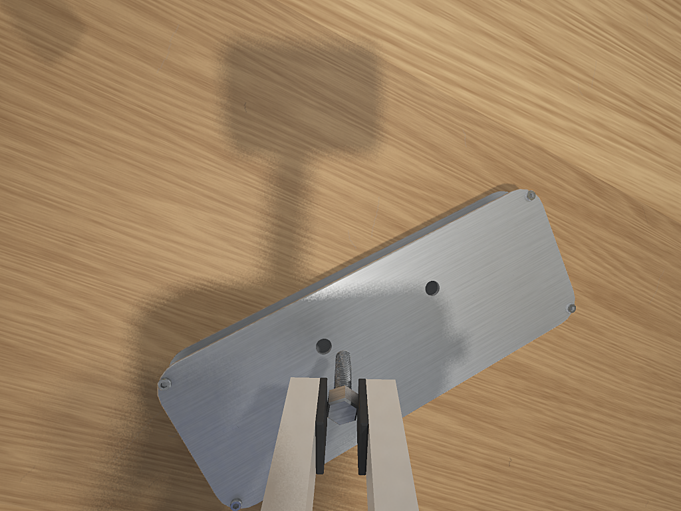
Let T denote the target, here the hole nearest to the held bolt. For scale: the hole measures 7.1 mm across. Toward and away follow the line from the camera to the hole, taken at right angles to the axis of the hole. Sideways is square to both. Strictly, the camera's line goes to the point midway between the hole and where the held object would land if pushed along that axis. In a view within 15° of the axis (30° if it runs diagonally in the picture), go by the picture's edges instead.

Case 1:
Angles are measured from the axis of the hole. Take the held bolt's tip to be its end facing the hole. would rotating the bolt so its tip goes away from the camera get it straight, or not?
yes
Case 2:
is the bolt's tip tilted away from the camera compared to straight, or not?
no
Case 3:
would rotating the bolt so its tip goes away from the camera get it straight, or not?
yes
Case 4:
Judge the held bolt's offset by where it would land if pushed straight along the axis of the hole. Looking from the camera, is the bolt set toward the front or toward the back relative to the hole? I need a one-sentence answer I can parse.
It is set toward the front.
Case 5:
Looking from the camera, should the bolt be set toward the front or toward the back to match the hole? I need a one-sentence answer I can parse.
It should be set toward the back.
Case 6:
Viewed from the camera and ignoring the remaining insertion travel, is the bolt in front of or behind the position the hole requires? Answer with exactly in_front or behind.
in_front
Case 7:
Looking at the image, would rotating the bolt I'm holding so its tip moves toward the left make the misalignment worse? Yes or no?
No
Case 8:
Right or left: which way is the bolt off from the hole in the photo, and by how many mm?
Right, 5.4 mm
